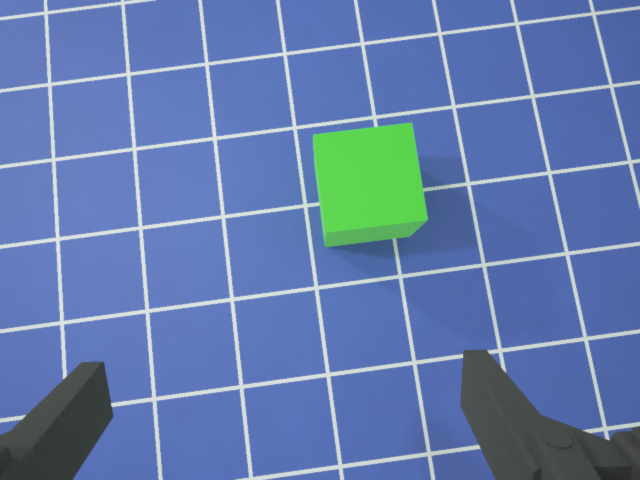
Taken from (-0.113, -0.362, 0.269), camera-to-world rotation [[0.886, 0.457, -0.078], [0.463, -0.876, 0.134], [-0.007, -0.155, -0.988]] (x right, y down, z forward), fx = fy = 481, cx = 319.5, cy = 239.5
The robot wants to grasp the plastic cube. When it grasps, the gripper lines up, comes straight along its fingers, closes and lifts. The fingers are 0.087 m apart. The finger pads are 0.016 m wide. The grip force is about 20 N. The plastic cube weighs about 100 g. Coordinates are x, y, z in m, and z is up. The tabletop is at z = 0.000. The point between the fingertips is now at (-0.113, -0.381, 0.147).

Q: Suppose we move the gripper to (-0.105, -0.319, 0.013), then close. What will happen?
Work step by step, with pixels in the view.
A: Open fingertips: (291, 252) and (453, 246)
Their height above the table: 0.013 m
Way in: clear.
The fingers overlap it by 0.007 m from their tips.
They only catch its edge, so the first finger pushes it aside.
Answer: A finger catches its edge, and pushes it aside.
